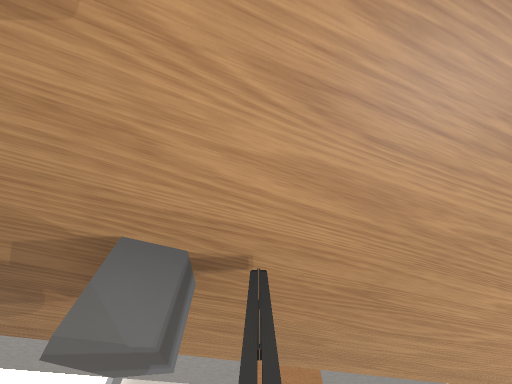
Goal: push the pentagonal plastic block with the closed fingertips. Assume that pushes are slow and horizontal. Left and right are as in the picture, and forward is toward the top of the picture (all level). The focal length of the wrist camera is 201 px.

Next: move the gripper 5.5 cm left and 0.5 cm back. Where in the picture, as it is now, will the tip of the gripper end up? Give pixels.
(161, 280)

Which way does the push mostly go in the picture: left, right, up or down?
left

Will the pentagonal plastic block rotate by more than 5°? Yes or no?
No
